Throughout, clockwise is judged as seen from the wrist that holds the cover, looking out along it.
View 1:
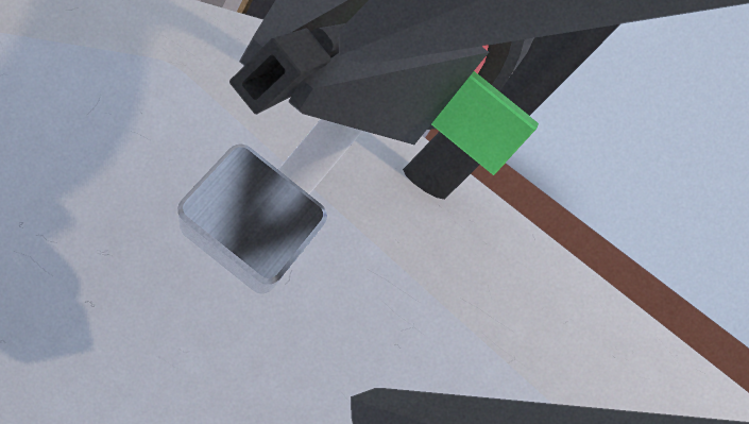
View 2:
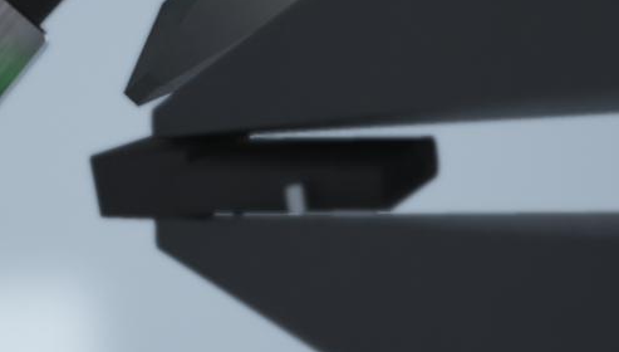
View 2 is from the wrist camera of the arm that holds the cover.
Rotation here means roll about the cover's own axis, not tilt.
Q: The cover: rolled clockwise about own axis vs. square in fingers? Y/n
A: No

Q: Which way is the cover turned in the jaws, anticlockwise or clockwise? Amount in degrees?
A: Anticlockwise, 13.6°
